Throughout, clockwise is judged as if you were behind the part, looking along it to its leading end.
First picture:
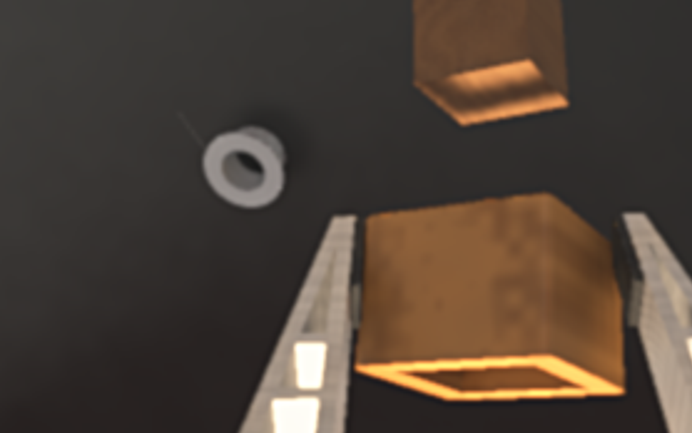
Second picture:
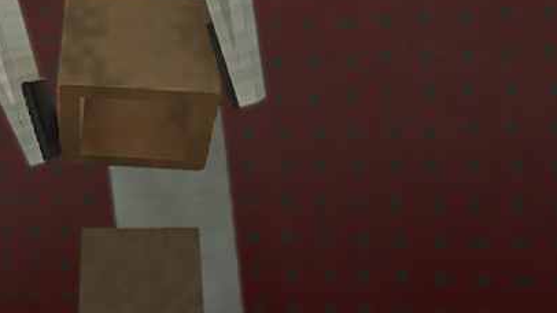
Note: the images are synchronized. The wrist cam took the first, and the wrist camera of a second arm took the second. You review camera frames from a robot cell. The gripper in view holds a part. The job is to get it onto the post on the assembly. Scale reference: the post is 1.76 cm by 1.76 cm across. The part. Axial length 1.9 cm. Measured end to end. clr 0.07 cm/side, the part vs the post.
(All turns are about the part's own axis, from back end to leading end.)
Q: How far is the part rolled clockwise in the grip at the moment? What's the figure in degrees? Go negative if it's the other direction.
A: -29
